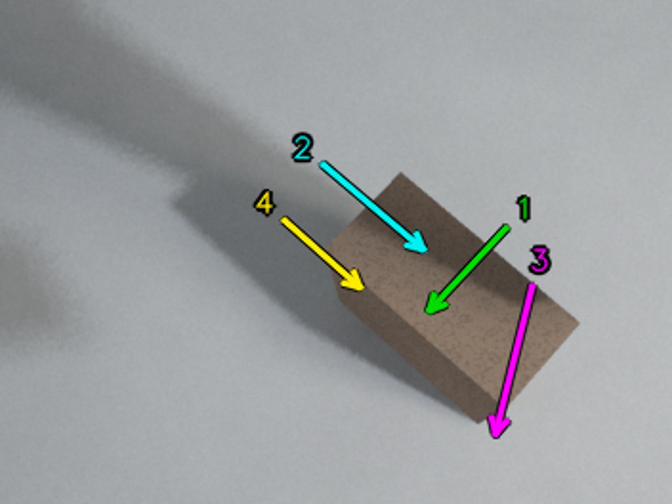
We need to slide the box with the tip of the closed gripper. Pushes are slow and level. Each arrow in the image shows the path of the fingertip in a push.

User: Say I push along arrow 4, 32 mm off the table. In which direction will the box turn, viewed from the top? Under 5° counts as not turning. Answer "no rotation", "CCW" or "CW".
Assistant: CCW
